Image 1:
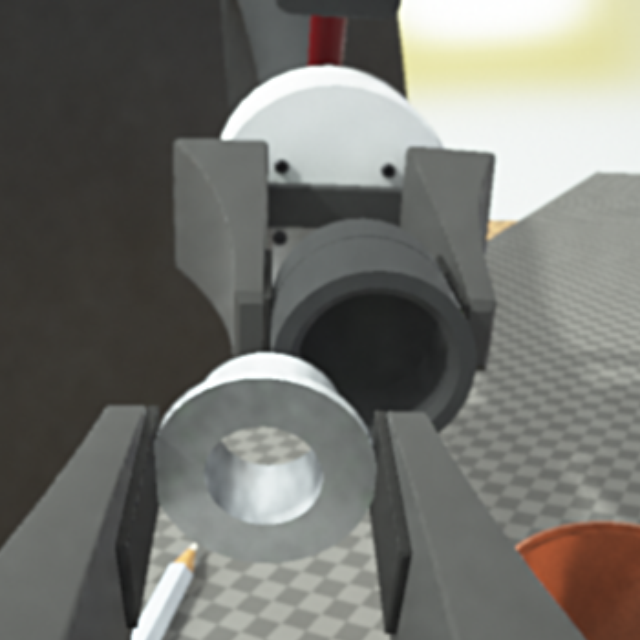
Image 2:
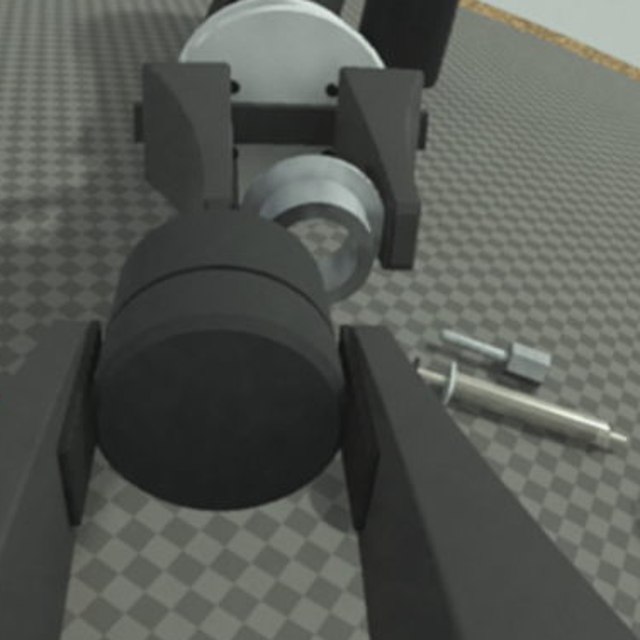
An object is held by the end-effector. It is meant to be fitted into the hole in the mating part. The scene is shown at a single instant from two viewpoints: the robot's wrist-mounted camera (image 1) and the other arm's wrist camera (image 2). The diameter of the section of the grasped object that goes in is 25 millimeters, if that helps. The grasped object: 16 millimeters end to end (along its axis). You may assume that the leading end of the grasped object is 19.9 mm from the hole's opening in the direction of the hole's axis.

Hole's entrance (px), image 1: [374, 369]
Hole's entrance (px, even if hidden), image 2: [220, 304]
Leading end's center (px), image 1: [268, 421]
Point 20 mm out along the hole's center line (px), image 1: [387, 423]
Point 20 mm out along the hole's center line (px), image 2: [221, 253]
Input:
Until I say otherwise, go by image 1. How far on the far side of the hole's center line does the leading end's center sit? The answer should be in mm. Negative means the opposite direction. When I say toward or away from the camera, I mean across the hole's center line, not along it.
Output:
-2.7
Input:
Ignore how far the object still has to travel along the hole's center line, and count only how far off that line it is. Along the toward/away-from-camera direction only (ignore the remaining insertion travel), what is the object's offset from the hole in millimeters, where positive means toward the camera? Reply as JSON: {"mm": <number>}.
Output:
{"mm": 2.7}
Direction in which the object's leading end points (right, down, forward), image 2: [-0.05, 0.51, -0.86]
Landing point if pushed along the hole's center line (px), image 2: [326, 307]
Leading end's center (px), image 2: [315, 256]
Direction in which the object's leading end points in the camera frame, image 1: [0.06, -0.52, 0.85]
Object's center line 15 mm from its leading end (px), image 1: [263, 473]
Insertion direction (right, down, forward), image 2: [-0.01, 0.53, -0.85]
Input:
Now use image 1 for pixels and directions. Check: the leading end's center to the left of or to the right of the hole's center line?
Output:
Left
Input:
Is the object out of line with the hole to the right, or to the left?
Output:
left
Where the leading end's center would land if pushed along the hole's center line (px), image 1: [269, 367]
